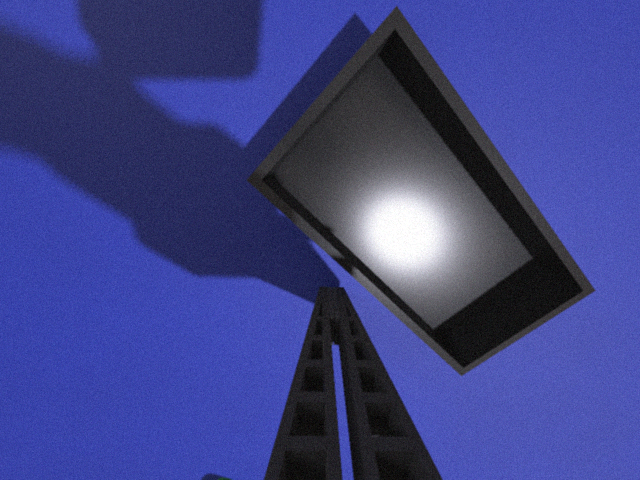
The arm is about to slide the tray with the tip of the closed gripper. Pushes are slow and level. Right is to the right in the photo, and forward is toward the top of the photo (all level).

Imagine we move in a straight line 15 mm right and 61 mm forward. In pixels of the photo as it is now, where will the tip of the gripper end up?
(365, 186)

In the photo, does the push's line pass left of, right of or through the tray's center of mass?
Left of it

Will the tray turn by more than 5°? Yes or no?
Yes
